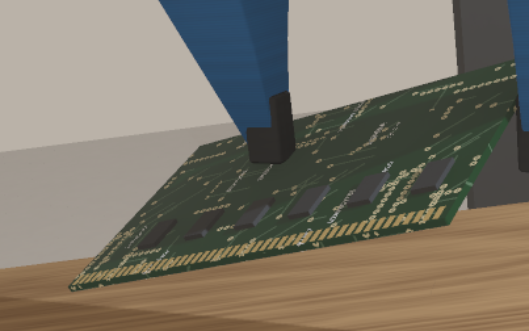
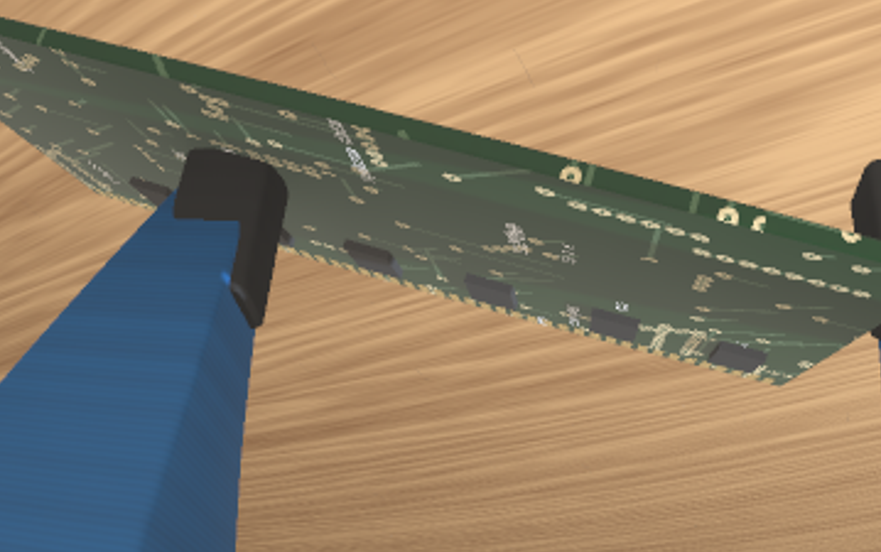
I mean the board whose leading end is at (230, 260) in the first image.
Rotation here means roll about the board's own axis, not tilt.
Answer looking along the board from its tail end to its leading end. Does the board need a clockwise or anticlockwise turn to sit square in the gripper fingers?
anticlockwise

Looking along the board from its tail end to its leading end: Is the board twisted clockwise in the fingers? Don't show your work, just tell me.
yes

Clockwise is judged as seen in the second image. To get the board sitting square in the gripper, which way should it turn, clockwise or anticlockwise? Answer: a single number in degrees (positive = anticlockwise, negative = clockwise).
14.4

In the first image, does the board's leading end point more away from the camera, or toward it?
toward
